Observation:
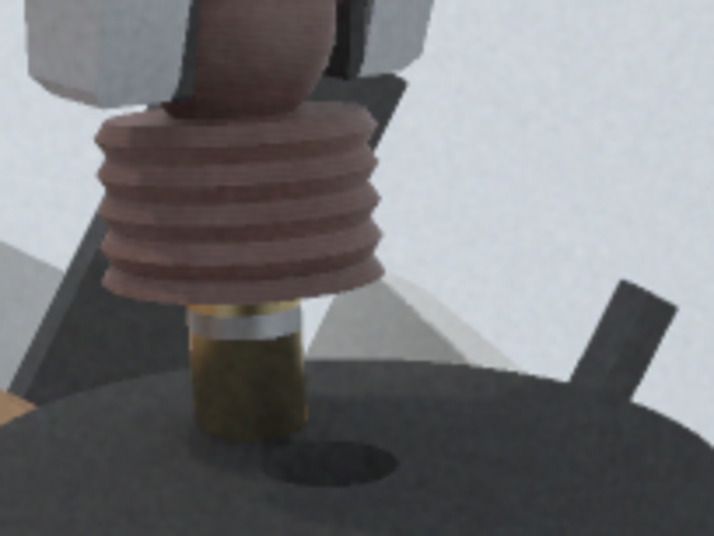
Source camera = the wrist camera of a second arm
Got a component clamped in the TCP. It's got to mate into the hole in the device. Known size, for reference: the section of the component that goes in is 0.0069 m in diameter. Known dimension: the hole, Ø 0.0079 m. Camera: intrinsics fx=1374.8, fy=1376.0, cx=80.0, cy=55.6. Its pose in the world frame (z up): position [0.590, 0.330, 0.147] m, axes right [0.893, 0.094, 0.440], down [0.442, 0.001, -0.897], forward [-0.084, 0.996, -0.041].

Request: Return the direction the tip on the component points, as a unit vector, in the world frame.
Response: [0.49, 0.04, -0.87]
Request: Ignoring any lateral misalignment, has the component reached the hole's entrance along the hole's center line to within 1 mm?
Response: Yes
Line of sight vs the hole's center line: 71°
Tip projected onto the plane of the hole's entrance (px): (251, 434)
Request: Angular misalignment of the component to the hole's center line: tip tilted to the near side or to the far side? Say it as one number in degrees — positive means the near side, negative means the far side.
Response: 0
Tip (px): (251, 423)
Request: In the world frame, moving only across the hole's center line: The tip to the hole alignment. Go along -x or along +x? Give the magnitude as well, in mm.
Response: 4 mm +x
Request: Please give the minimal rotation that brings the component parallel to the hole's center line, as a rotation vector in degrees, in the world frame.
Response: [0, 0, 0]
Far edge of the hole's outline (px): (324, 440)
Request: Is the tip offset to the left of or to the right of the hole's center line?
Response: Left
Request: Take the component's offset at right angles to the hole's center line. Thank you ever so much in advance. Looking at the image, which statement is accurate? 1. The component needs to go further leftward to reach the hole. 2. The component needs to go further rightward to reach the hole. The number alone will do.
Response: 2
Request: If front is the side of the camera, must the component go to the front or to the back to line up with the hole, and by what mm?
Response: To the front, 5 mm.
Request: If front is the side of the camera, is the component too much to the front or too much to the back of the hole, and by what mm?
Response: Too much to the back, 5 mm.
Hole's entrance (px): (327, 462)
